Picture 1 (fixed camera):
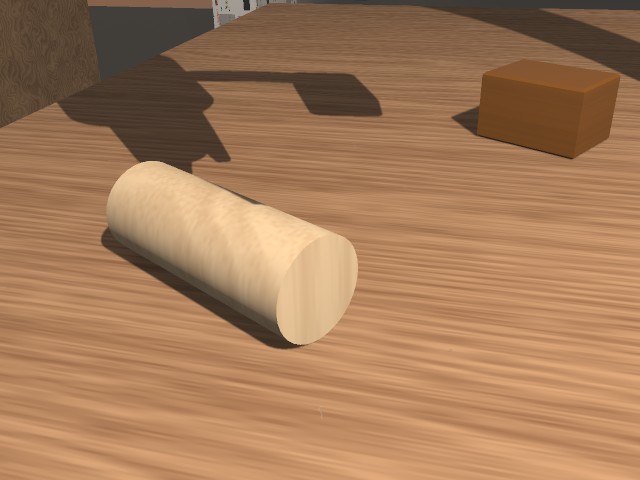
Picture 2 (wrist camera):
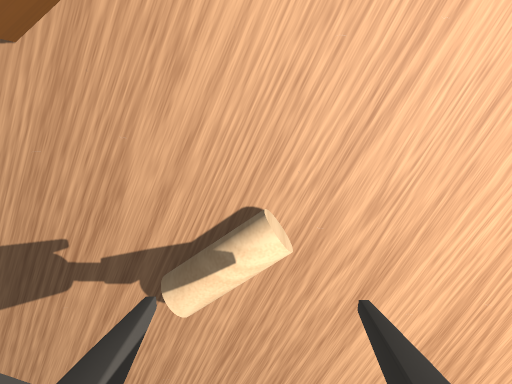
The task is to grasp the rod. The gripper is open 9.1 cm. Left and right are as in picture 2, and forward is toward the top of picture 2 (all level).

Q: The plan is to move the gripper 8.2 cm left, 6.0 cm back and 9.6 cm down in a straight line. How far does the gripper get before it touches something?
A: About 11.5 cm
